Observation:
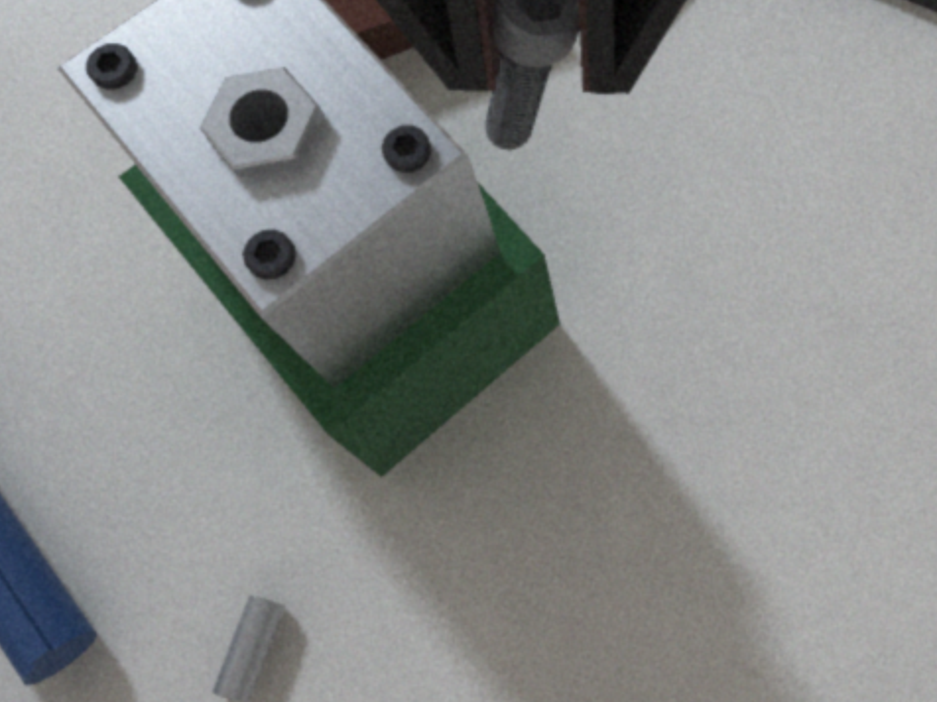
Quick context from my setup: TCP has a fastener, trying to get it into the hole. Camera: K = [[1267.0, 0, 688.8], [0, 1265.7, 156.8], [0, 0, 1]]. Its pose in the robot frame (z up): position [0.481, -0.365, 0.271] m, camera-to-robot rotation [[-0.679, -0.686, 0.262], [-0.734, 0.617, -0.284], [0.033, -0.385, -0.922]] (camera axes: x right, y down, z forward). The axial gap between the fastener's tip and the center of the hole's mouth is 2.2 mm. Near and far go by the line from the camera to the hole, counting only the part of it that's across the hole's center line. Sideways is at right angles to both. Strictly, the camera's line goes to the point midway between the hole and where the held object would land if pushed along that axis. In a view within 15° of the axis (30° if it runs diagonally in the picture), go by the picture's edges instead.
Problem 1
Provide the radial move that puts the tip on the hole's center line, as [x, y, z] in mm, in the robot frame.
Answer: [23.5, 21.9, 0.0]

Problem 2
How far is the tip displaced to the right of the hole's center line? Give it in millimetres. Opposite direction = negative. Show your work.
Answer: Tip at (507, 129), hole at (258, 115)
Gap along the axis ≈ 2.2 mm
Pushed straight in, it lands at (509, 136)
Its miss has a component of 219.1 px right
Scale that way ≈ 8.01 px/mm
Offset = 219.1 / 8.01 = 27.4 mm
=> 27.4

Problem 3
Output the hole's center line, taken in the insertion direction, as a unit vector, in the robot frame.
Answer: [0.00, 0.00, -1.00]

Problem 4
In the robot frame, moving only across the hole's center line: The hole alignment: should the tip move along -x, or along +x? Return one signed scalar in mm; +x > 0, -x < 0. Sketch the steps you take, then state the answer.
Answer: Move right ≈ -27.4 mm, along [-0.27, -0.96, 0.00]
Move to the far side ≈ 16.8 mm, along [0.96, -0.27, 0.00]
x: -27.4 × -0.27 + 16.8 × 0.96 = 23.5 mm
=> 23.5

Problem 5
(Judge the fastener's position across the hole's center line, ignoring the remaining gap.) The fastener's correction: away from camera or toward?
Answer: Away from the camera.

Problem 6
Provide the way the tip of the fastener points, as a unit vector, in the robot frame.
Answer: [0.13, 0.15, -0.98]

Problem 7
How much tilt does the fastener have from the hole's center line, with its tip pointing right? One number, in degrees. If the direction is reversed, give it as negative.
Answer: -10

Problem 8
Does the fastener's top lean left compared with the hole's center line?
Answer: no
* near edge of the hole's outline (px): (269, 139)
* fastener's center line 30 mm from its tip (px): (537, 16)
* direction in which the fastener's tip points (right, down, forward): [-0.23, 0.38, 0.90]
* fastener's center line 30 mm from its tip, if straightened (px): (479, 12)
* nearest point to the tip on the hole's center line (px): (254, 108)
